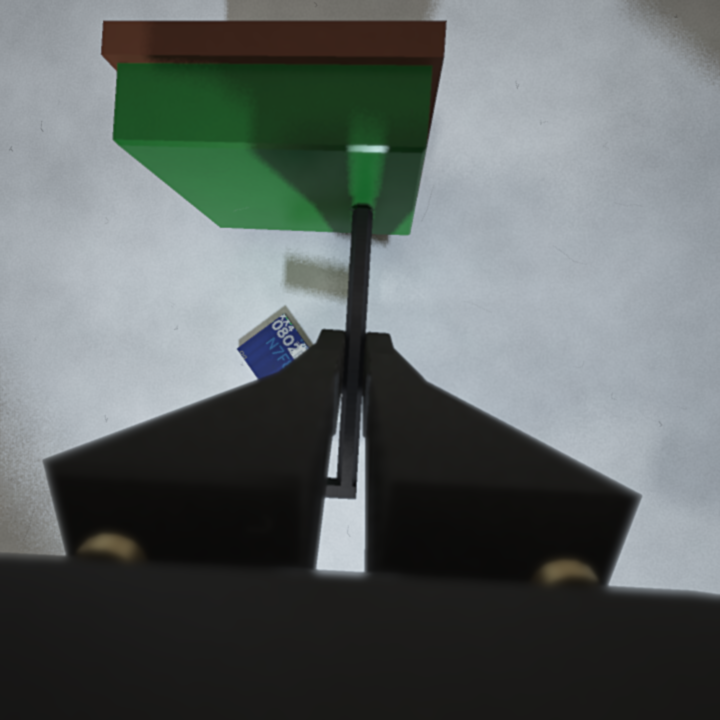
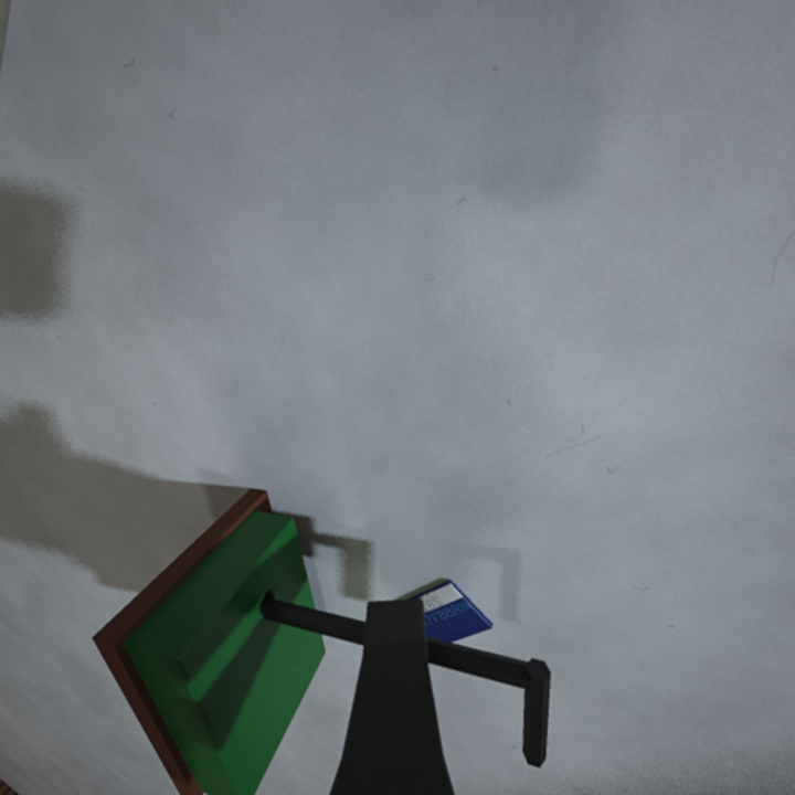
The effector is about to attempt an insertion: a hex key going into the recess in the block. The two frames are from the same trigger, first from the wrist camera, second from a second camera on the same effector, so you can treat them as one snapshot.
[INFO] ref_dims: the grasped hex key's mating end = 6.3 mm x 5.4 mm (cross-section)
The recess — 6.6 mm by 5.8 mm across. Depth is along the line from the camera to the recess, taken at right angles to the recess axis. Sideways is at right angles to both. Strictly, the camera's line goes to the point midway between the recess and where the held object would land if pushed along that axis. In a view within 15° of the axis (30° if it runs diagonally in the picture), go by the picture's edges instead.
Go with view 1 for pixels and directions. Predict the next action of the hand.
Turn the hex key 5° counterclockwise, as seen from its tail end. Shift the hex key 3.3 mm to the far side. Then slide it straight in.
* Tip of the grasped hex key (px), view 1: x=362, y=210
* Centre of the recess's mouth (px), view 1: x=361, y=209
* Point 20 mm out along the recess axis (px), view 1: x=357, y=274
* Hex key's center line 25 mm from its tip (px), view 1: x=357, y=293
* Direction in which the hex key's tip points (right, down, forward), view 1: [0.06, -1.00, 0.01]
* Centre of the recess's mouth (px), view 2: x=268, y=600
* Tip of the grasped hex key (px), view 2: x=266, y=608
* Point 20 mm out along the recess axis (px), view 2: x=321, y=613
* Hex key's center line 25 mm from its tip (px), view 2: x=334, y=625
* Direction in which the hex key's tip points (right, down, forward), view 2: [-0.94, -0.04, 0.34]
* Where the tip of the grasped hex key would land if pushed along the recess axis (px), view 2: x=262, y=607
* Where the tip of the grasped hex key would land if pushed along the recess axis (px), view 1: x=363, y=205
